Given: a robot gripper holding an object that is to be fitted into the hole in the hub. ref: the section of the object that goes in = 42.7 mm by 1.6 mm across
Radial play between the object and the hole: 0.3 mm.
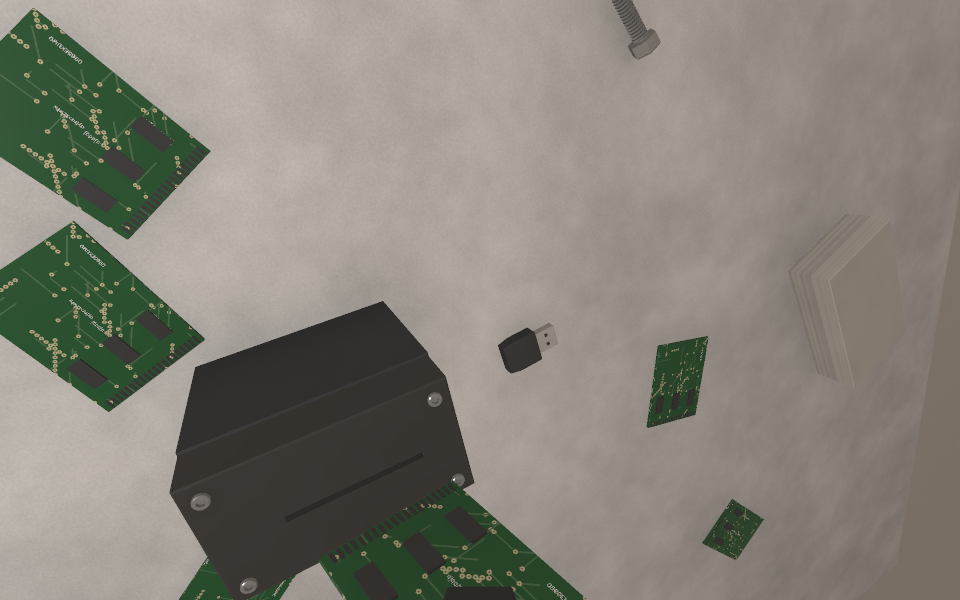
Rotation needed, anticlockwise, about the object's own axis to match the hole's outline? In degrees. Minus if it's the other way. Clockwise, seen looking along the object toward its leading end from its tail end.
13
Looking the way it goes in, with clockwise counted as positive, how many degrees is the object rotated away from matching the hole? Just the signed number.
+13
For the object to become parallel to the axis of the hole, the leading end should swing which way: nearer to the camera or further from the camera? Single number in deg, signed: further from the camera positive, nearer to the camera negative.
8
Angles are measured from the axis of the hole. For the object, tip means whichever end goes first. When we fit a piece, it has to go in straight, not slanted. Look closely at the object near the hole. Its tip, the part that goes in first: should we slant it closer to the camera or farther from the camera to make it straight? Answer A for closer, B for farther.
B
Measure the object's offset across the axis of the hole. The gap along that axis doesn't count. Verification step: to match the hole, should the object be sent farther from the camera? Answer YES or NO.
NO
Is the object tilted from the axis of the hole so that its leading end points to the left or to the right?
Left
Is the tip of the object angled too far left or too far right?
Too far left
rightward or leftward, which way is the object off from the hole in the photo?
rightward
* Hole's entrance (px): (357, 485)
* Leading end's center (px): (392, 517)
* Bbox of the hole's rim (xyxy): [283, 451, 424, 522]
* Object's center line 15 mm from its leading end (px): (424, 552)
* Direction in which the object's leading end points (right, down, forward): [-0.67, -0.30, 0.68]
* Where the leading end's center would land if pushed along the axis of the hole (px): (378, 481)
